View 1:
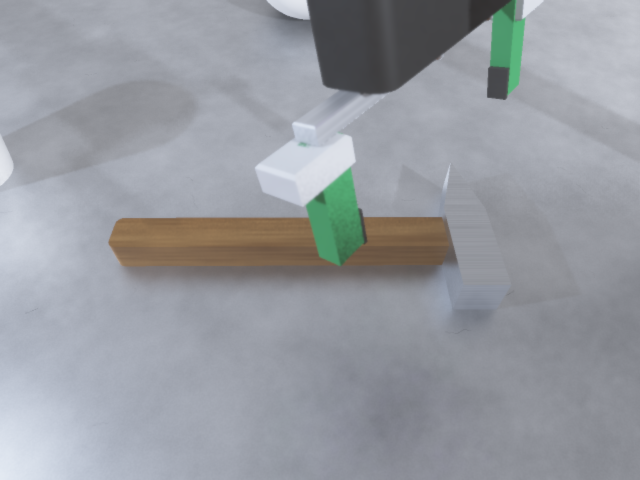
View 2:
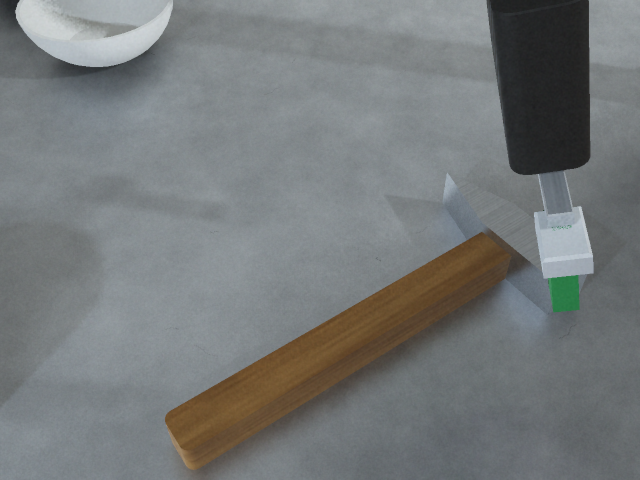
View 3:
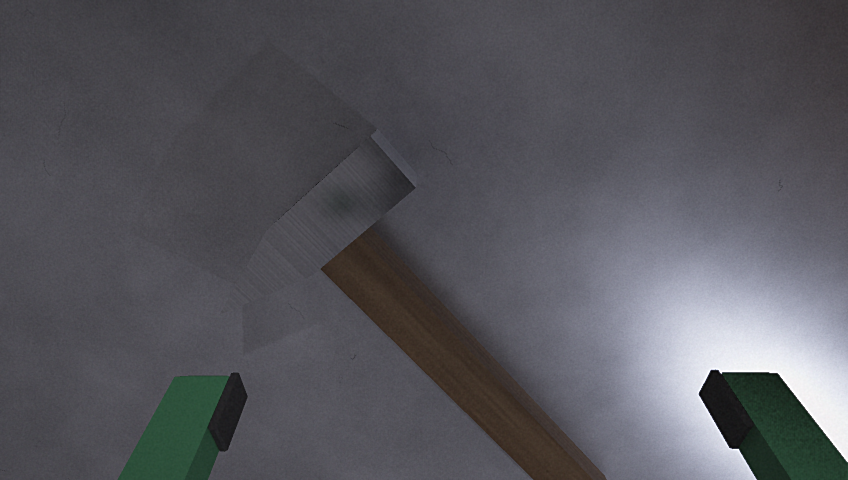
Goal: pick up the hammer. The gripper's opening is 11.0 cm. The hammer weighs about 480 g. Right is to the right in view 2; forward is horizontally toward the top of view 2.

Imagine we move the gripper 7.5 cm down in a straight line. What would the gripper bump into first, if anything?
Nothing
